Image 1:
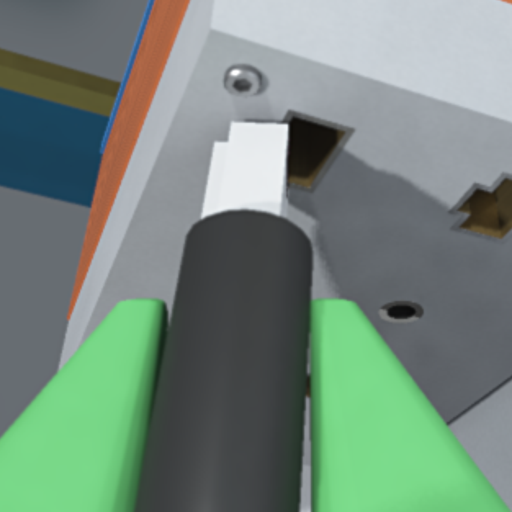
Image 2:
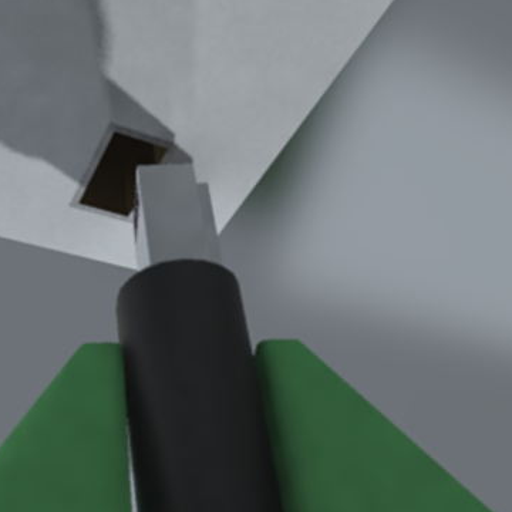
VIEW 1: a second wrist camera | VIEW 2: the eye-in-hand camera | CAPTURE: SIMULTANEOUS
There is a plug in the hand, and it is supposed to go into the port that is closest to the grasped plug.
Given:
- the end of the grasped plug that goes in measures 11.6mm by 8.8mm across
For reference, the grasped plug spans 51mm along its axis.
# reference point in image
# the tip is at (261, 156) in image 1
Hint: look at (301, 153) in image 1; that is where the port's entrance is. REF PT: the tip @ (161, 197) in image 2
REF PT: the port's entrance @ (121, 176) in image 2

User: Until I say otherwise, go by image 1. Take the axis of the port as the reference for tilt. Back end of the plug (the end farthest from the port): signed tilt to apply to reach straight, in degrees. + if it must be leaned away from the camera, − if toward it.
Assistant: 5°
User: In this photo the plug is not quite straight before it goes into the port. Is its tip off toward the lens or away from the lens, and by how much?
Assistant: Away from the lens, 5°
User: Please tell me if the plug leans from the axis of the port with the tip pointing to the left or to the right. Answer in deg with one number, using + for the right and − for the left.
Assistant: 2
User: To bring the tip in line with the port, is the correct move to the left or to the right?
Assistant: Right
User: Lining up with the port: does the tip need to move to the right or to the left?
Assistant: Right
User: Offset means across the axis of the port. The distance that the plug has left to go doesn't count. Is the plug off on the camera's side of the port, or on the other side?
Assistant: the camera's side
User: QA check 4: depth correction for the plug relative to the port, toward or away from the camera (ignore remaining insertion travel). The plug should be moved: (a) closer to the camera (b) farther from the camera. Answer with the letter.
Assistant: b
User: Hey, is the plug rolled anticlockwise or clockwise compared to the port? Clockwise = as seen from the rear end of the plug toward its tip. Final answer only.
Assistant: Anticlockwise
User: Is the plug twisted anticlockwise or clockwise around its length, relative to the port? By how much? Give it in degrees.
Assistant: 22° anticlockwise
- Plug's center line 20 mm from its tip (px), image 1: (245, 290)
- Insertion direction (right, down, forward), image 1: [0.02, -0.78, 0.62]
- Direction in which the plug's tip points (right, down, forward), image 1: [0.05, -0.73, 0.69]
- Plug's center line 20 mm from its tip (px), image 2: (181, 335)
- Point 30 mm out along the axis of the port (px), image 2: (139, 383)
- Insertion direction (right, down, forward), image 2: [-0.07, -0.86, 0.51]
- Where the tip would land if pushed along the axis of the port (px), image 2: (159, 185)
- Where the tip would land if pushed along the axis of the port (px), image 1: (262, 144)
